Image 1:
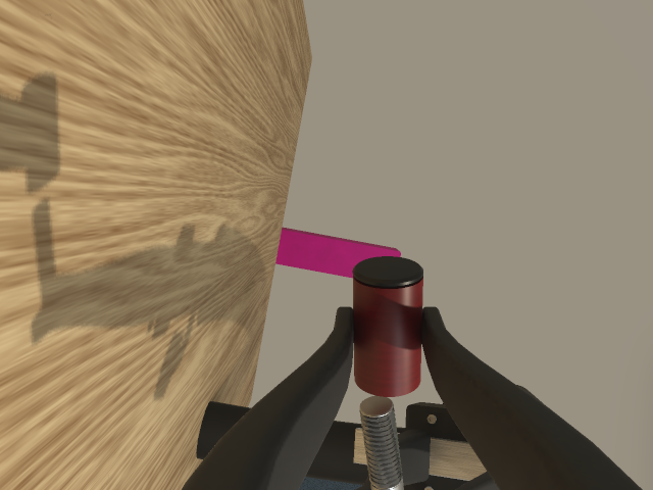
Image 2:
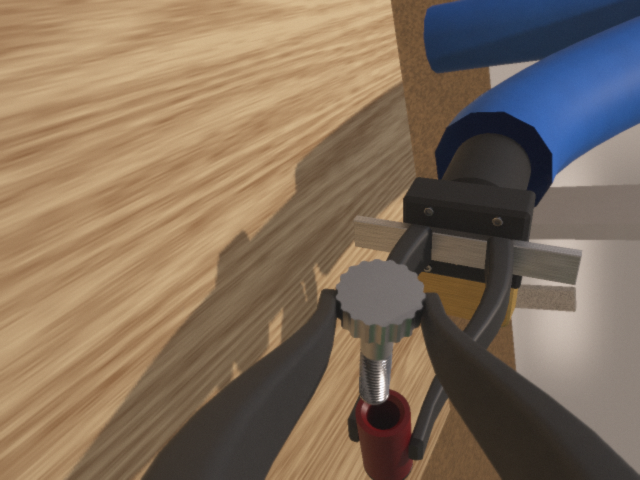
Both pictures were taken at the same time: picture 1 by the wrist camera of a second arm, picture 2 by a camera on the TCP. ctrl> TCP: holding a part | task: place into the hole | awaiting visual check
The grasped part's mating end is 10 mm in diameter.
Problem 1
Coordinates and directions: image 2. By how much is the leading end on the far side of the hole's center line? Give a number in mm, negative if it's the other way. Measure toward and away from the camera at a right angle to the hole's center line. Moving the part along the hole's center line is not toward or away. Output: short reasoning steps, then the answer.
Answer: Image 2: leading end at (373, 392), hole at (382, 411)
Image 1: leading end at (376, 405), hole at (387, 378)
Let g be the gap along the axis, d the offset away from image 2's camera, and s the offset to the right in image 2
s ≈ -2.3 mm
In image 2 it looks 6.3 mm out along the axis: 0.54 g + 0.84 d + 0.01 s = 6.3
In image 1 it looks 7.4 mm out along the axis: 0.85 g + 0.49 d + 0.19 s = 7.4
Solving: g = 7.8 mm, d = 2.5 mm
Answer: 2.5

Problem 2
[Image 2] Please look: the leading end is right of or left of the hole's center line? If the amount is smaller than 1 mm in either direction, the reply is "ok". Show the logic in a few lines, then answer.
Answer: Leading end at (373, 392), hole at (382, 411)
Gap along the axis ≈ 7.8 mm
Pushed straight in, it lands at (375, 405)
Its miss has a component of 6.8 px left
Scale that way ≈ 2.99 px/mm
Offset = 6.8 / 2.99 = 2.3 mm
Answer: left

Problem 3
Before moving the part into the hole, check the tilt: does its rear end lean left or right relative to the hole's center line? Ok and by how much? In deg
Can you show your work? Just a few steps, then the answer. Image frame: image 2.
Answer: Leading end at (373, 392)
50 mm back along its center line: (380, 292)
If it were straight, that would be at (361, 285)
The difference has a component of 17.8 px right
At about 3.71 px/mm, that's 17.8 / 3.71 = 4.8 mm
Its rear end leans asin(4.8 / 50) = 6° that way, so its leading end points left
Answer: right, 6°

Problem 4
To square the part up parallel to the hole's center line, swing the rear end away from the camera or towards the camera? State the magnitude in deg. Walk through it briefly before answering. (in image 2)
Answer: If it were straight, the part would be seen about 34° from end-on
It's seen about 31° from end-on
Its rear end leans 34 - 31 = 3° towards the camera, so its leading end points away from the camera
Answer: away, 3°
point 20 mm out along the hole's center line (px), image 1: (387, 438)
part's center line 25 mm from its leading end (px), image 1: (385, 476)
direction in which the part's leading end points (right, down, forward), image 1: [-0.14, -0.94, -0.32]
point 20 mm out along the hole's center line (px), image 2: (379, 375)
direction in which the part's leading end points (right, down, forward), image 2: [0.03, 0.73, 0.69]
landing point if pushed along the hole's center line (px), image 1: (376, 380)
